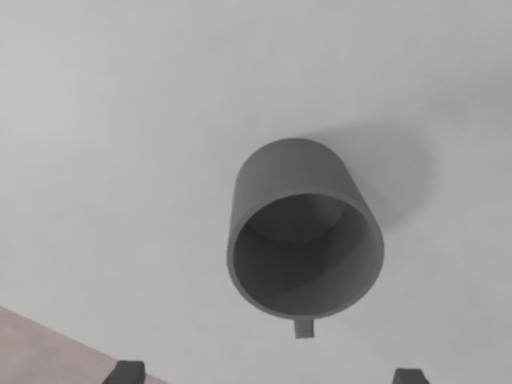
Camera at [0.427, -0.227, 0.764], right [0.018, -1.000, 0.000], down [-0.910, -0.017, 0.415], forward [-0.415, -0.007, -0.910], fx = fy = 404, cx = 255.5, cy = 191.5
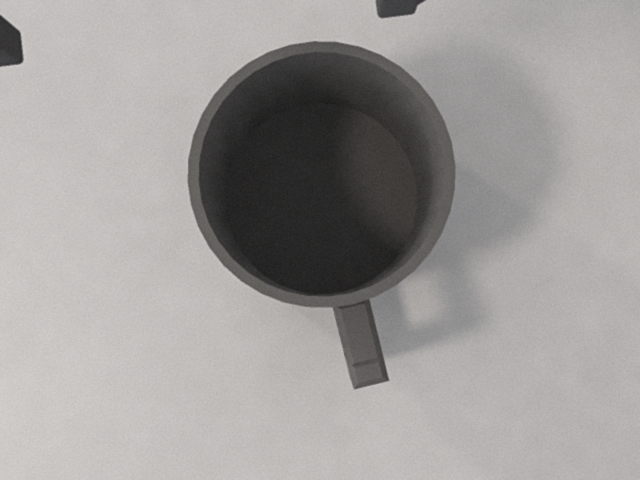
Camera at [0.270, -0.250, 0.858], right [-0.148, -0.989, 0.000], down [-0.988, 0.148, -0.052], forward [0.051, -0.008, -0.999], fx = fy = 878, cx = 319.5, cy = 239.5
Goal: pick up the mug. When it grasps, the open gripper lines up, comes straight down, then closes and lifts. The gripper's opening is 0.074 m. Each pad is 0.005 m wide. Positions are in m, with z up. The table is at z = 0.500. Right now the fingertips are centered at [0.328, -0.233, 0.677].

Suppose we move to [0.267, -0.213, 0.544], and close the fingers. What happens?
A finger hits the mug on the way in.

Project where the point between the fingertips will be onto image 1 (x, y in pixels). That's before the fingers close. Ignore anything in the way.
[230, 273]
